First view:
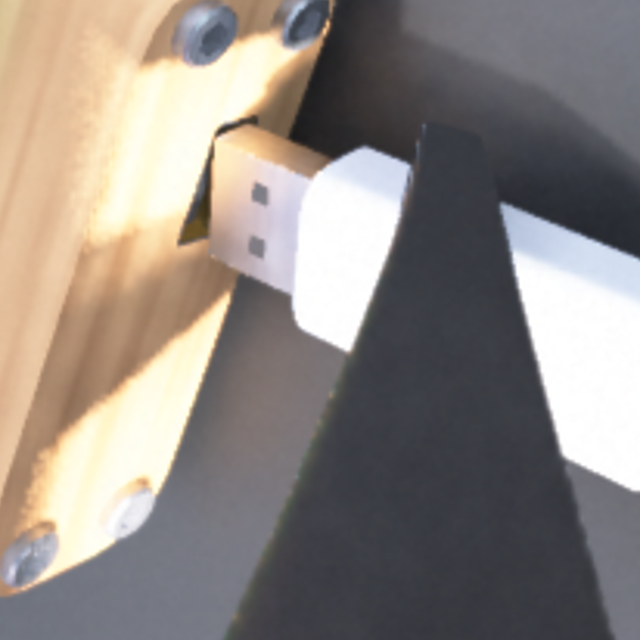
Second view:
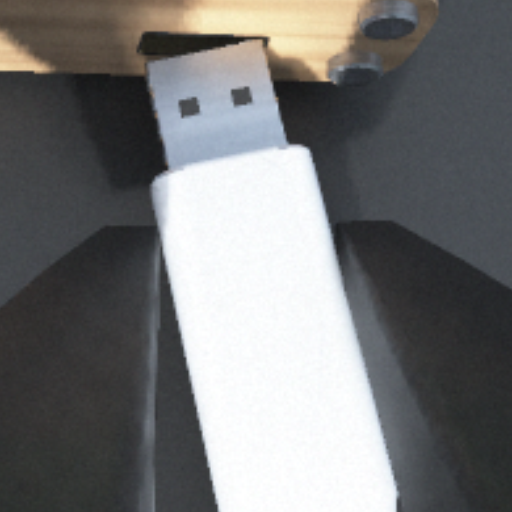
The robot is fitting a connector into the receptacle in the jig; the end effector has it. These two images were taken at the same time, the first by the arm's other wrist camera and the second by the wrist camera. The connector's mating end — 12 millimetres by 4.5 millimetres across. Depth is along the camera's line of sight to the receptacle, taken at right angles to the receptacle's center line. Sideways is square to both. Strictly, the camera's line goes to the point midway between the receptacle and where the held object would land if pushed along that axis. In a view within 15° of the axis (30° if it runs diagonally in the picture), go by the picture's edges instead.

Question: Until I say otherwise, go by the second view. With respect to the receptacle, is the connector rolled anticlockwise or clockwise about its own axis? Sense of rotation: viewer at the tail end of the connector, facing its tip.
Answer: anticlockwise
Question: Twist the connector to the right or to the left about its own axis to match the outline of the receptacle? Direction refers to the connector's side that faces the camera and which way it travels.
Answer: right
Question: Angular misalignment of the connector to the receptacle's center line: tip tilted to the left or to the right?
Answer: left
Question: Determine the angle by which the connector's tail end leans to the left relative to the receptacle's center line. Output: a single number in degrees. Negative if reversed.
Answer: -10.3
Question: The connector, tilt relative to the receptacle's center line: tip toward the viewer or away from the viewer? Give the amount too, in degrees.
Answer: toward, 4.1 degrees
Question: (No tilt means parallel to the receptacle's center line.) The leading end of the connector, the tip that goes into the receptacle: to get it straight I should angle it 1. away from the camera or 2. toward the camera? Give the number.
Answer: 1
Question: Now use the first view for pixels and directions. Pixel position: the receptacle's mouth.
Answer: (217, 180)
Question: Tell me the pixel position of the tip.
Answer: (226, 189)
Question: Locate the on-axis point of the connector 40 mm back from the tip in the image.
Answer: (611, 361)
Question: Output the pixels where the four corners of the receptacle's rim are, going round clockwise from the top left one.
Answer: (218, 126), (256, 117), (215, 232), (177, 244)
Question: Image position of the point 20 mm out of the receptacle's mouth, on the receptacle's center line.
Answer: (379, 301)
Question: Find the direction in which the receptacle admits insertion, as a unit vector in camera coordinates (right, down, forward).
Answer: [-0.78, -0.46, 0.42]
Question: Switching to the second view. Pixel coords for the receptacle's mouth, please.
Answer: (203, 44)
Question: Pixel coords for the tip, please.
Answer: (202, 56)
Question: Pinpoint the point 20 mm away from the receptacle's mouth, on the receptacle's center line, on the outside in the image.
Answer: (210, 234)
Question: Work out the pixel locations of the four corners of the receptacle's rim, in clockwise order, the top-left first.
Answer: (145, 32), (267, 37), (257, 56), (139, 52)
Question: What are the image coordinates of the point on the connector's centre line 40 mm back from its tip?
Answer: (296, 455)
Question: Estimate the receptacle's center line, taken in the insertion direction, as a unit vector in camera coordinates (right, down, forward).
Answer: [-0.04, -0.92, 0.39]
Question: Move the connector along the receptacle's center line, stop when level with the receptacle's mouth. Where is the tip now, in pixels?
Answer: (202, 44)
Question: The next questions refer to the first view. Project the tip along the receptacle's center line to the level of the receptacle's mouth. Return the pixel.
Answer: (216, 181)
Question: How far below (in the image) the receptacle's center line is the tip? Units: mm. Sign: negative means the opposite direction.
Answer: 0.1
